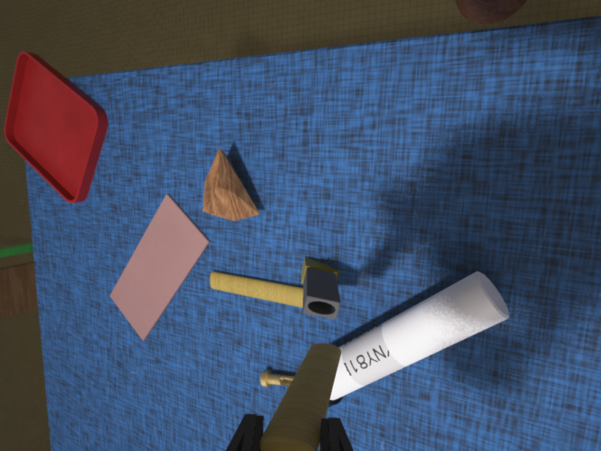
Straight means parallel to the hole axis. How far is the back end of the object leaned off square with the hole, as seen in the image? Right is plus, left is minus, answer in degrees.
-8°

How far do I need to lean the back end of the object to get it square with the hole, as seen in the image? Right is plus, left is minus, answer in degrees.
8°

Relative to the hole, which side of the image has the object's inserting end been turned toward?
Right

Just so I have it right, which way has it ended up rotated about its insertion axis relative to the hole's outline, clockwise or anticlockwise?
Anticlockwise

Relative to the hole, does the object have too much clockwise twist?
No.

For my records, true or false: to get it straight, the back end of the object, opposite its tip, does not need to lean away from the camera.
False

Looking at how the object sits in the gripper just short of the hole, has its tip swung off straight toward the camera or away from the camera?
Its tip has swung 18° away from the camera.
